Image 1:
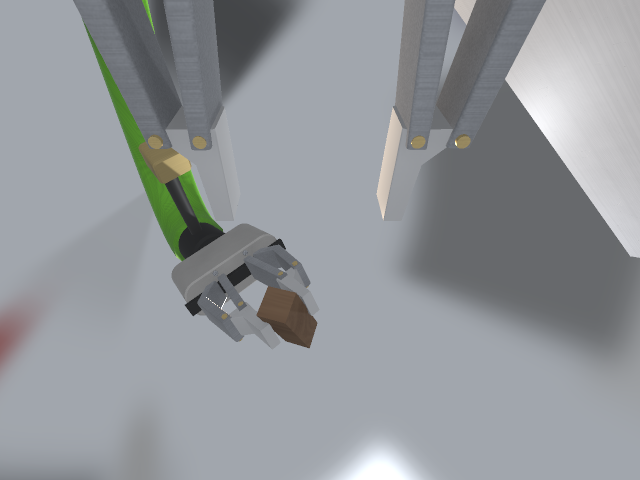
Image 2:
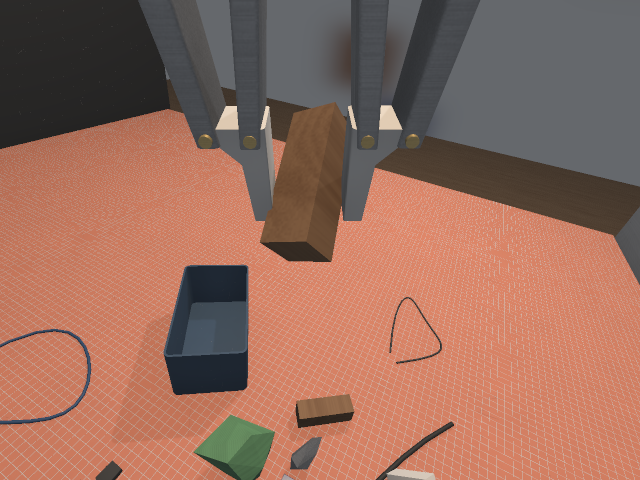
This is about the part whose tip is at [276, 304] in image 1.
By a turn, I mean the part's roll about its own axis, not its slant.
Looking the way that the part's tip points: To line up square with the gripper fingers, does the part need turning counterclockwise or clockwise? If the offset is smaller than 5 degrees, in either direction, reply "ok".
Counterclockwise
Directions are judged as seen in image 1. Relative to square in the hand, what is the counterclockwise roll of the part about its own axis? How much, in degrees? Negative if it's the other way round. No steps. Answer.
29
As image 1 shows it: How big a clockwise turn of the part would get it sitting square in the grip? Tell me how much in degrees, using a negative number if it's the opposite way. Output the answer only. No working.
29
